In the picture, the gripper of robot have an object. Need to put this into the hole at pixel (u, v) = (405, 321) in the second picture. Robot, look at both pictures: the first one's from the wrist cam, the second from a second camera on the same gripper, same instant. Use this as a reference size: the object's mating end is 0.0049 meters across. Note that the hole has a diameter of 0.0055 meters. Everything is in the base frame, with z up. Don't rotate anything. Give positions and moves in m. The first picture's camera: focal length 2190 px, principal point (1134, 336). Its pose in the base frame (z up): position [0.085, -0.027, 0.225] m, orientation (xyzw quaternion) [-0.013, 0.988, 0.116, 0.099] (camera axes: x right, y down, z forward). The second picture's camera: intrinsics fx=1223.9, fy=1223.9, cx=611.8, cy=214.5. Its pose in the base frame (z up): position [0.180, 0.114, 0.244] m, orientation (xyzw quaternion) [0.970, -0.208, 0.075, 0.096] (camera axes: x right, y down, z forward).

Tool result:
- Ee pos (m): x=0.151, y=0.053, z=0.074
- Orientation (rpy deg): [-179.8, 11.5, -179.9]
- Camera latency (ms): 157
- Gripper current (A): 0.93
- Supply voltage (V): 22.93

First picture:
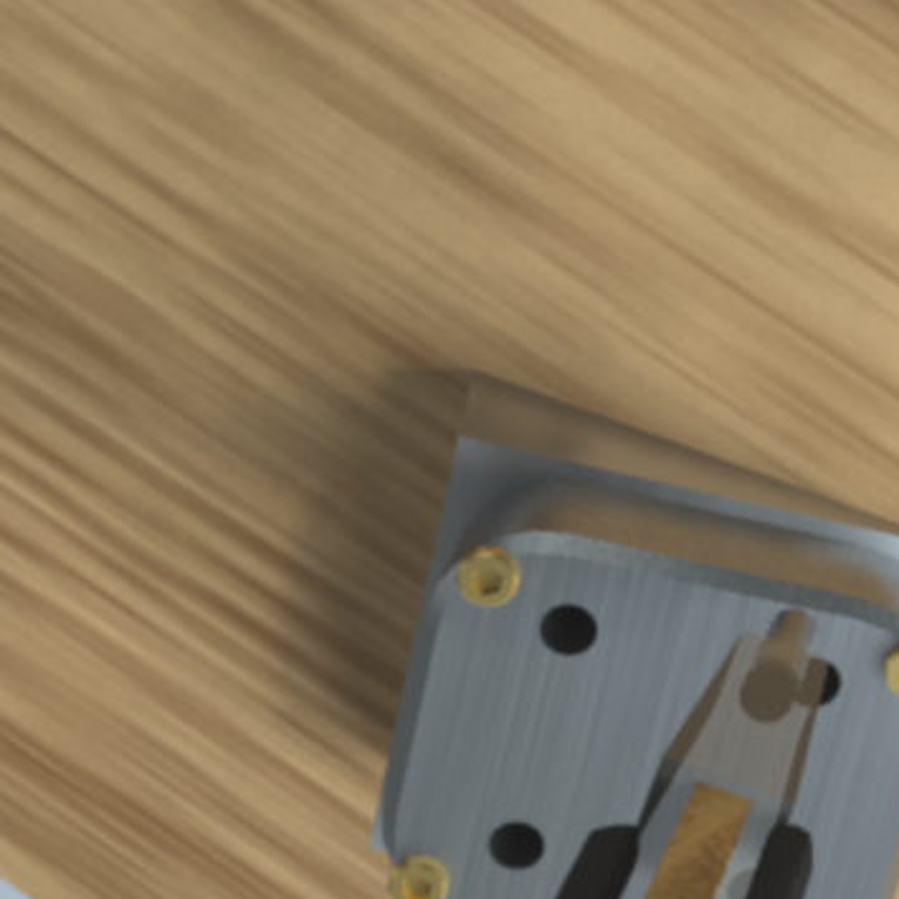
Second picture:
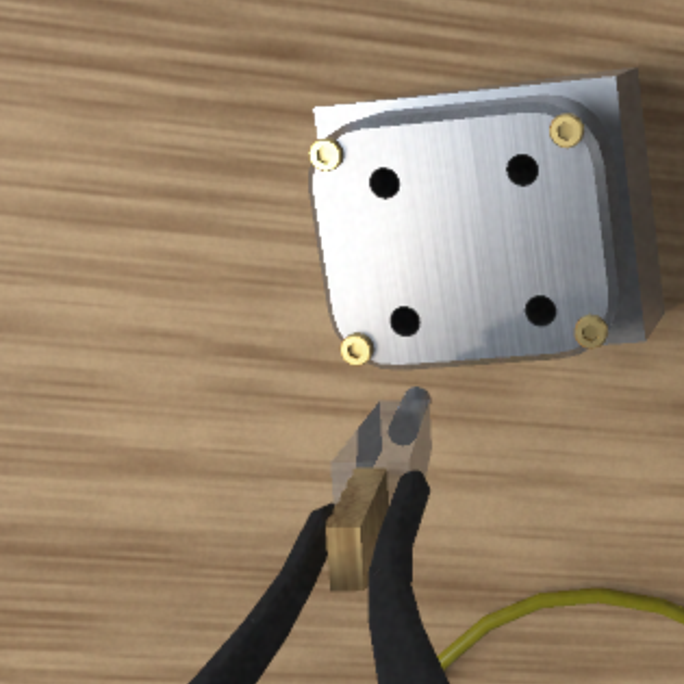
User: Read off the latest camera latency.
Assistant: 157 ms
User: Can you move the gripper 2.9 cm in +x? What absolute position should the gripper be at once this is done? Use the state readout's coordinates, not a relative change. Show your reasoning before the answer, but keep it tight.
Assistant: Now at x=0.151, y=0.053, z=0.074
Move by x=0.029, y=0.000, z=0.000
x: 0.151 + 0.029 = 0.180
y: 0.053 + 0.000 = 0.053
z: 0.074 + 0.000 = 0.074
=> x=0.180, y=0.053, z=0.074
